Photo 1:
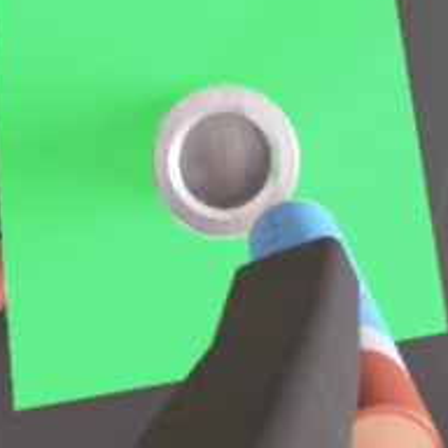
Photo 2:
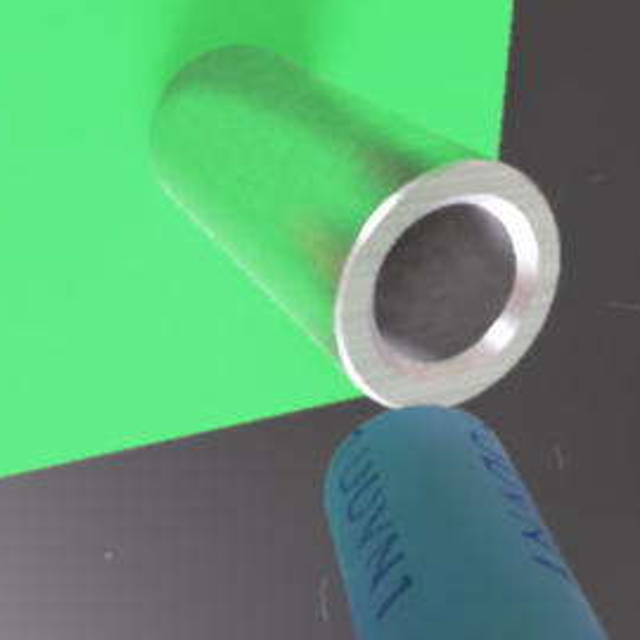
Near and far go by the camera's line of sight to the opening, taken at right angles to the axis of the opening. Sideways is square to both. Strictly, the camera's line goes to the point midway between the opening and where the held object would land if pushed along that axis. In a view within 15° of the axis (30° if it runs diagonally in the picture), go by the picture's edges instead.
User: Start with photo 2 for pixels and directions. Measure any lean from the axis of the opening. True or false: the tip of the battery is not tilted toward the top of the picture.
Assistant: False

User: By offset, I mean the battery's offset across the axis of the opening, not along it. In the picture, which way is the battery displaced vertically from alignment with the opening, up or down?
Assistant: Down

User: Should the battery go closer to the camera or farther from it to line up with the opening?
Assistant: Farther

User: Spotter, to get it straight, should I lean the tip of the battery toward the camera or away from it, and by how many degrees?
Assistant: Toward the camera, 14°

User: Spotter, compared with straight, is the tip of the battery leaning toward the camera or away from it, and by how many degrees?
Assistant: Away from the camera, 14°

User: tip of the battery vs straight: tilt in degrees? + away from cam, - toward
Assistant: +14°
